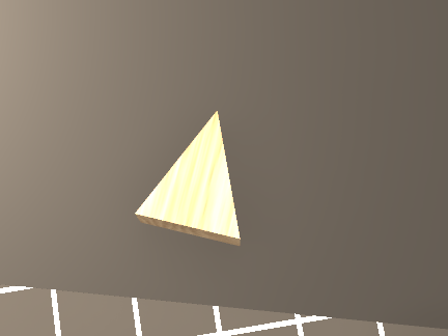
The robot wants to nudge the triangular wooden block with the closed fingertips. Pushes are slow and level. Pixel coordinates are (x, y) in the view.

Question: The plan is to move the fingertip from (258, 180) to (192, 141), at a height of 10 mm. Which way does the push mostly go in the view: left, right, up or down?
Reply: left

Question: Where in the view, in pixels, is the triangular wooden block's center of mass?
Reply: (198, 191)

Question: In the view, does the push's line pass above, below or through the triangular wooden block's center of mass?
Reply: Above it

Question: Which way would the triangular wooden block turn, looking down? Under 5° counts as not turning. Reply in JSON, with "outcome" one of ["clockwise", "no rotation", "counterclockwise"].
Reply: {"outcome": "counterclockwise"}
